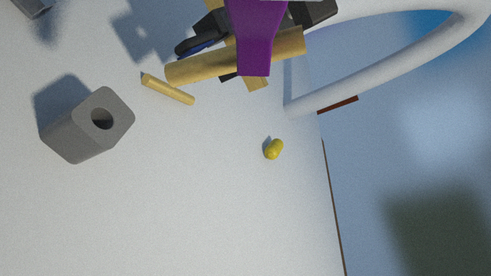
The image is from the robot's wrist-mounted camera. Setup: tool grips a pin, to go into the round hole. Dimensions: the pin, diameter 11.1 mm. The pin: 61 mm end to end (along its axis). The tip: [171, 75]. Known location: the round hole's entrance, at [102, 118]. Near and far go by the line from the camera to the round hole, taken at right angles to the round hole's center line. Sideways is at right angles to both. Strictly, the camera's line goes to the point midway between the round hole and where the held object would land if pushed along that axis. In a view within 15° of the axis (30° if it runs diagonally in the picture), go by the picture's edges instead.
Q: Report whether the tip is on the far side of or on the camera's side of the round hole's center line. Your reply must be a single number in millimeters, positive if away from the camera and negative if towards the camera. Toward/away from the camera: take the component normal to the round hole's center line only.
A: -5.2
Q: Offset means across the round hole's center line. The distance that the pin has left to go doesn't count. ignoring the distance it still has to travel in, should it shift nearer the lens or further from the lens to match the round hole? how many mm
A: further from the lens, 5.2 mm
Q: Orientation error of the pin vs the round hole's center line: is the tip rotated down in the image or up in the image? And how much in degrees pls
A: 12° up
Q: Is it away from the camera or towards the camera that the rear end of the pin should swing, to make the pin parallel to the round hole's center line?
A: towards
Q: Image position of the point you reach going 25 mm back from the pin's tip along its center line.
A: [220, 62]
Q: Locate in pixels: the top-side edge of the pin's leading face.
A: [166, 63]
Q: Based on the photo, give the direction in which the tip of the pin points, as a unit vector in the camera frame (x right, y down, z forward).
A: [-0.95, 0.17, 0.28]
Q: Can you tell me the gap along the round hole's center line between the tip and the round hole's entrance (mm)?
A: 58.5
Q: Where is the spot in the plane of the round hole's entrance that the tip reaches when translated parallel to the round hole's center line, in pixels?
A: [94, 119]
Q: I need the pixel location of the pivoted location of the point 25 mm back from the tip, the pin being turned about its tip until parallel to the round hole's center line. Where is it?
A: [214, 51]
